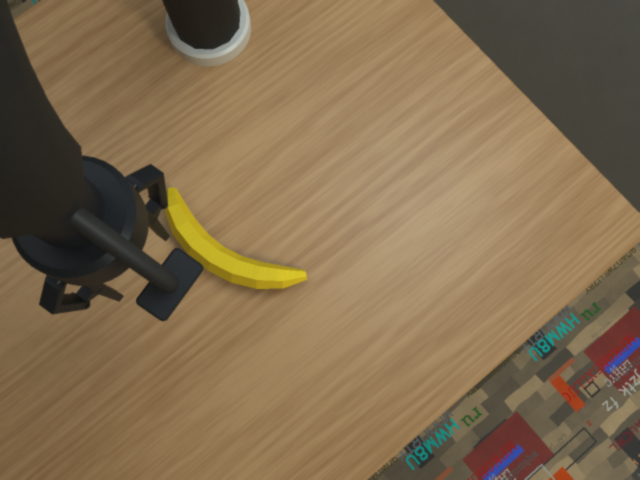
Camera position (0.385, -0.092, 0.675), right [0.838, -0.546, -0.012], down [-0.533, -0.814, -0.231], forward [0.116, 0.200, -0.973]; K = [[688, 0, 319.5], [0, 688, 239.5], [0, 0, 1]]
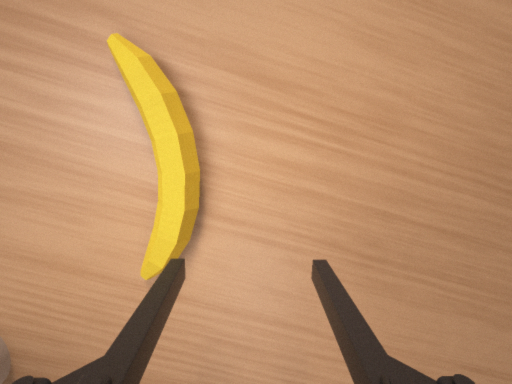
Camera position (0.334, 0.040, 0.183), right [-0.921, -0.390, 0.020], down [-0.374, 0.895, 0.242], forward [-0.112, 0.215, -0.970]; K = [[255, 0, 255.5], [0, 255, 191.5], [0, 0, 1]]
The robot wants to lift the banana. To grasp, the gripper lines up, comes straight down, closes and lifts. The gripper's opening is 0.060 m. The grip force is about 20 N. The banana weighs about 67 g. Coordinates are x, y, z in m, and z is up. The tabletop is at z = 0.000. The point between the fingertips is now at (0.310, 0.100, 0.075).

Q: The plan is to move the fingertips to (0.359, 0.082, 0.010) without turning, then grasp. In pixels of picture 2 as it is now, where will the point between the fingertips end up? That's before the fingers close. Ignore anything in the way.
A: (192, 172)

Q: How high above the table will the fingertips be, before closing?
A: 0.010 m

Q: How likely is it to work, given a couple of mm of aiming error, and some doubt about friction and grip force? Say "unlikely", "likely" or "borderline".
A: borderline

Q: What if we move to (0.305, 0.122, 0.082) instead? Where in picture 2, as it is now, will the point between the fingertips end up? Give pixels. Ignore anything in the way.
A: (240, 320)

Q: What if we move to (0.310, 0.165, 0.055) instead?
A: (207, 341)
